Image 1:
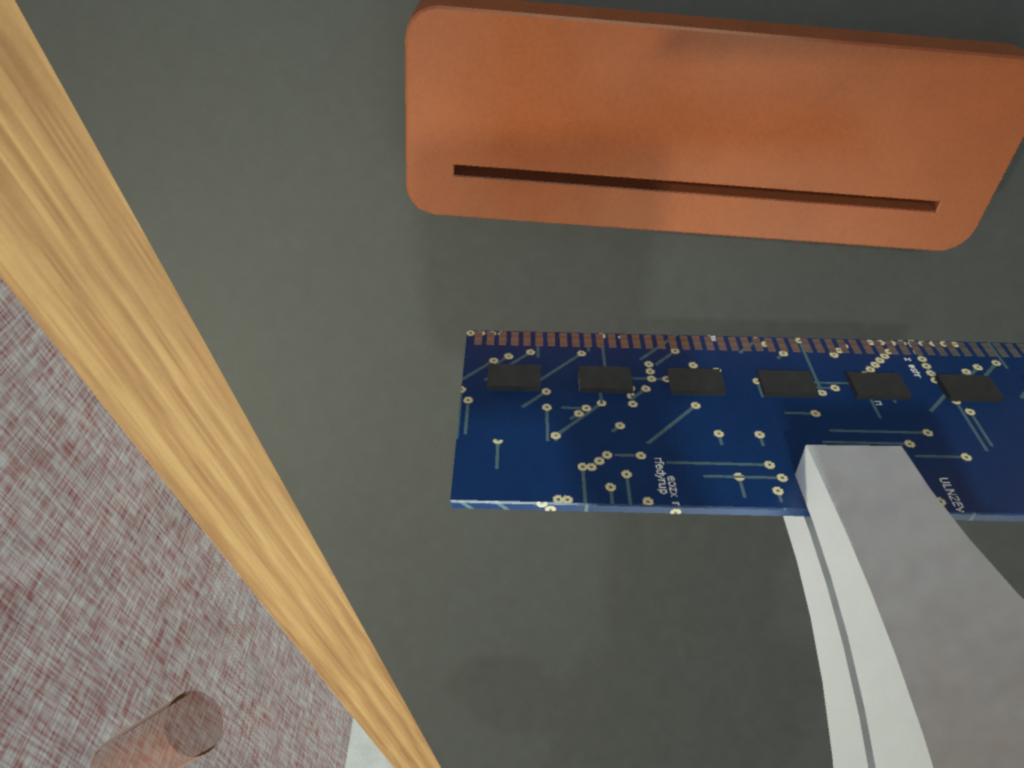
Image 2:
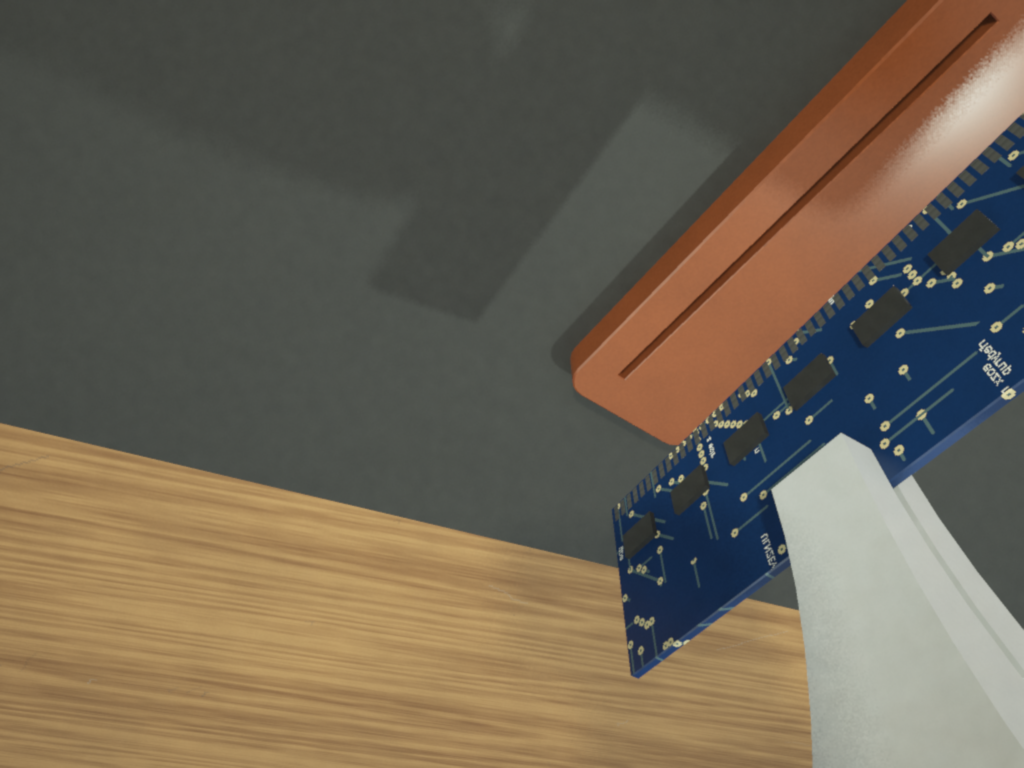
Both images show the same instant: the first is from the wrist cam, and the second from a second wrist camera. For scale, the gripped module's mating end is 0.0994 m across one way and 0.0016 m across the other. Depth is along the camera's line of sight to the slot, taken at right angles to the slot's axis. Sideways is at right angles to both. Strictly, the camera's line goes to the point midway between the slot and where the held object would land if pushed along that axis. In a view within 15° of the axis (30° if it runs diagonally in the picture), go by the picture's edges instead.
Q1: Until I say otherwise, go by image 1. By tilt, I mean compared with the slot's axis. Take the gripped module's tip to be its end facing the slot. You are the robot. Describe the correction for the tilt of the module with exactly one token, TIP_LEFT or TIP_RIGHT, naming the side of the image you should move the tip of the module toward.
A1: TIP_LEFT

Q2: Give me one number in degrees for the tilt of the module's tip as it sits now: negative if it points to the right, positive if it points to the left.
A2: -2°

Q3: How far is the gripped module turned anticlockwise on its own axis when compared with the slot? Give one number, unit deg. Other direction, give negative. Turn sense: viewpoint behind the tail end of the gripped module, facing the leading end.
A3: 4

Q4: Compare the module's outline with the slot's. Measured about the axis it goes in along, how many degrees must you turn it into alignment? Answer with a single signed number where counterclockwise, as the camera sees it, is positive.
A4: -4 degrees

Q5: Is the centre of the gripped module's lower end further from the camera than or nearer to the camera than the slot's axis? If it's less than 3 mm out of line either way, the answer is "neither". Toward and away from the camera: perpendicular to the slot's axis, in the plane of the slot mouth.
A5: further

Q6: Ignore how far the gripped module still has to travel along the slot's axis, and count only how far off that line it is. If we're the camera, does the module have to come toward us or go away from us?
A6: toward us

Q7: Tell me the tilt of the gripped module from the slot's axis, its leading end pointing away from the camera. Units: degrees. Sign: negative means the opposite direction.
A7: -1
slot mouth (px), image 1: [700, 188]
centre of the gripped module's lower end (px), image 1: [763, 340]
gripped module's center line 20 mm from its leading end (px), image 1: [795, 423]
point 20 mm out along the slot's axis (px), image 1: [721, 236]
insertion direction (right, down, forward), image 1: [0.00, -0.63, 0.77]
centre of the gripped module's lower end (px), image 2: [793, 338]
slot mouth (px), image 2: [777, 226]
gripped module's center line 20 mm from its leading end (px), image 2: [831, 415]
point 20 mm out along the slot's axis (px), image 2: [806, 276]
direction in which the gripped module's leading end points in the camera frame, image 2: [0.02, -0.61, 0.79]
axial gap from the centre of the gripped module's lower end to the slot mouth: 41.2 mm
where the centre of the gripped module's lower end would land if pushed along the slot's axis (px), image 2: [736, 223]
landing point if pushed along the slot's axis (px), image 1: [712, 224]

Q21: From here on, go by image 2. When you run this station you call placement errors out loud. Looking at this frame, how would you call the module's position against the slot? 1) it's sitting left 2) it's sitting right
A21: 1

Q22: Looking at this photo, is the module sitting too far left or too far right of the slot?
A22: It's sitting too far left.
